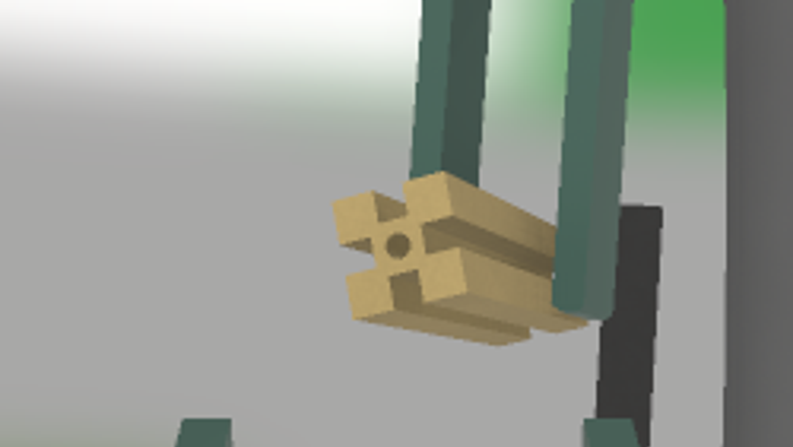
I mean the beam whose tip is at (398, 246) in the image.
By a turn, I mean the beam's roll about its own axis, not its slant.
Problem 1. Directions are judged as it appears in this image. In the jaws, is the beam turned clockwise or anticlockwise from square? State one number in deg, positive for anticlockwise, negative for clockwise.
+16
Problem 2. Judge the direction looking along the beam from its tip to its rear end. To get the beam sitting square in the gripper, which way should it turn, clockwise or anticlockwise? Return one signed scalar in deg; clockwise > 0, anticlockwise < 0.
+16
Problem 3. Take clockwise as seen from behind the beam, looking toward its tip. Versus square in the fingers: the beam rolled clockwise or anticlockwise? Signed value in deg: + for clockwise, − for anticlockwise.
+16
